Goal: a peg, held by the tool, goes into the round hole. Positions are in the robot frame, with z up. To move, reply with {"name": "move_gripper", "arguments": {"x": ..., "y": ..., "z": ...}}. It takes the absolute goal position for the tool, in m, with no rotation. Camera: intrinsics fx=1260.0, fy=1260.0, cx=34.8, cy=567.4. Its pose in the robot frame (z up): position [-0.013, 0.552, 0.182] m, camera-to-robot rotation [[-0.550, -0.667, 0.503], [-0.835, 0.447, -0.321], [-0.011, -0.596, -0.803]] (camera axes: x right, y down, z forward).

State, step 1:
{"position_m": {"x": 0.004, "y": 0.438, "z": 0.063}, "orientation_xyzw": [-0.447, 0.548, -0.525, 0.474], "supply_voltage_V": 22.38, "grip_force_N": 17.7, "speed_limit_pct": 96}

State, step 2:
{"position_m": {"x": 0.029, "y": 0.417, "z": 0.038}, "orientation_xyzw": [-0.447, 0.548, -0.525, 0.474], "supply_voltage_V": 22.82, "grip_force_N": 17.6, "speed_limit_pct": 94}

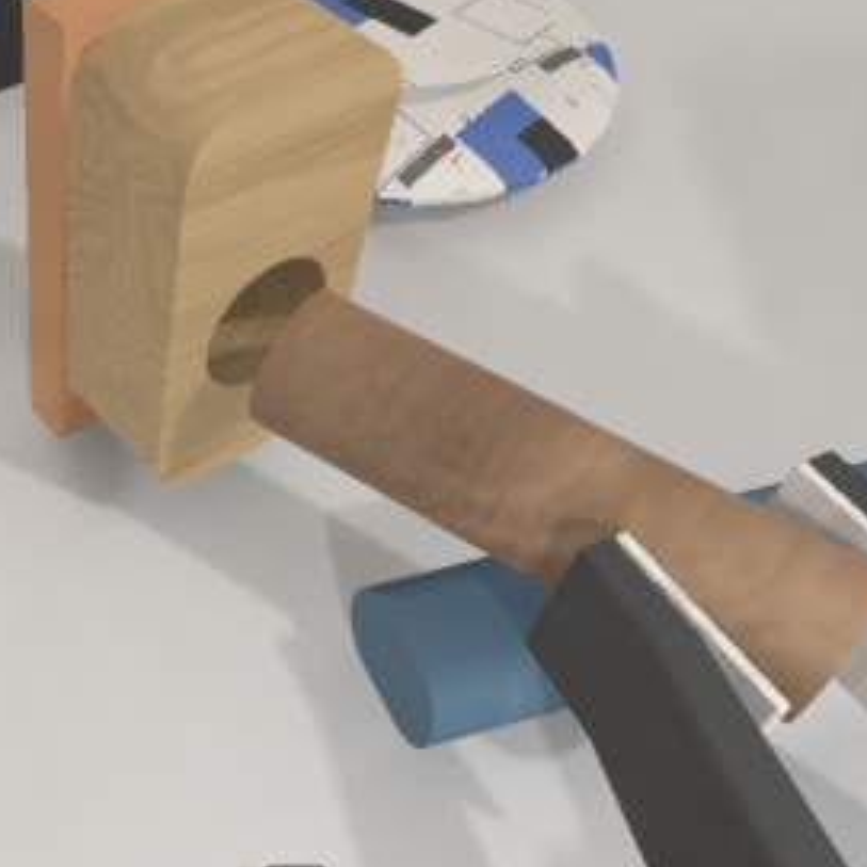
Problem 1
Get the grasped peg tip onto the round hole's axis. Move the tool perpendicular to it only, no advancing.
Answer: {"name": "move_gripper", "arguments": {"x": 0.029, "y": 0.416, "z": 0.039}}
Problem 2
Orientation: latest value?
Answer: [-0.447, 0.548, -0.525, 0.474]
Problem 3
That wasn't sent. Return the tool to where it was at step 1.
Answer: {"name": "move_gripper", "arguments": {"x": 0.004, "y": 0.438, "z": 0.063}}
